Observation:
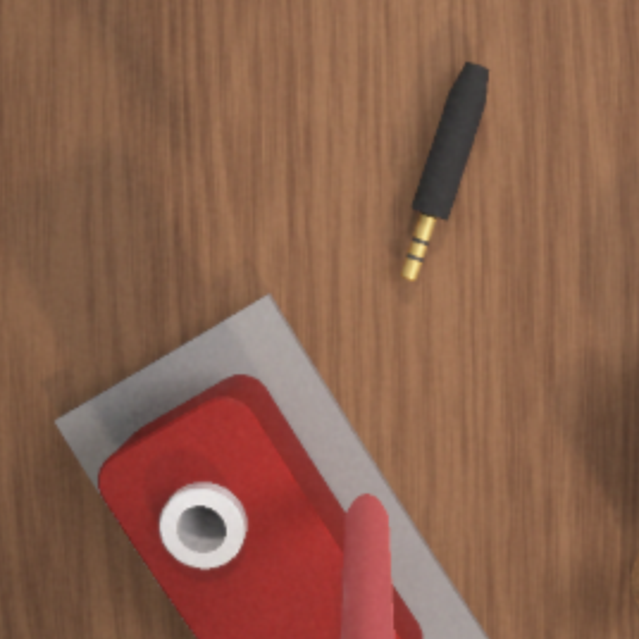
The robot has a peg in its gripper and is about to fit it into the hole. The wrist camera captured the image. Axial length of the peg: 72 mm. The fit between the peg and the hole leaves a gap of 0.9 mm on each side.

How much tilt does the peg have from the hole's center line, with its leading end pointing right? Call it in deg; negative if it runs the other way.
-3

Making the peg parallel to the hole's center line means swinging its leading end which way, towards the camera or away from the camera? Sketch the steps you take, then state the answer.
If it were straight, the peg would be seen about 17° from end-on
It's seen about 30° from end-on
Its rear end leans 30 - 17 = 13° away from the camera, so its leading end points towards the camera
Final answer: away

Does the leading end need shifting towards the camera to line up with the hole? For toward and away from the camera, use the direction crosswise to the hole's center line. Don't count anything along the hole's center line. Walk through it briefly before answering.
Leading end at (366, 506), hole at (201, 529)
Gap along the axis ≈ 7.4 mm
Pushed straight in, it lands at (366, 494)
Its miss has a component of 75.9 px towards the camera
Scale that way ≈ 5.28 px/mm
Offset = 75.9 / 5.28 = 14.4 mm
Final answer: no

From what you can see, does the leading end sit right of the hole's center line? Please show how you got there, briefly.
Leading end at (366, 506), hole at (201, 529)
Gap along the axis ≈ 7.4 mm
Pushed straight in, it lands at (366, 494)
Its miss has a component of 150.8 px right
Scale that way ≈ 5.68 px/mm
Offset = 150.8 / 5.68 = 26.5 mm
Final answer: yes

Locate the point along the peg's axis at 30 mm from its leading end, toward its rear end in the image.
(367, 609)

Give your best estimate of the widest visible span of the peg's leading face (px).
30 px

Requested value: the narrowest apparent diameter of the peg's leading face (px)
25 px

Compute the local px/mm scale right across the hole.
5.6

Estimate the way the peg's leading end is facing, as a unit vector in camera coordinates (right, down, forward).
[0.01, -0.17, 0.99]

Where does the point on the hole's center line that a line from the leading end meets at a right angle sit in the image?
(194, 542)

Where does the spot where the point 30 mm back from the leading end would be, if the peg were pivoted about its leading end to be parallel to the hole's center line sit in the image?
(367, 568)
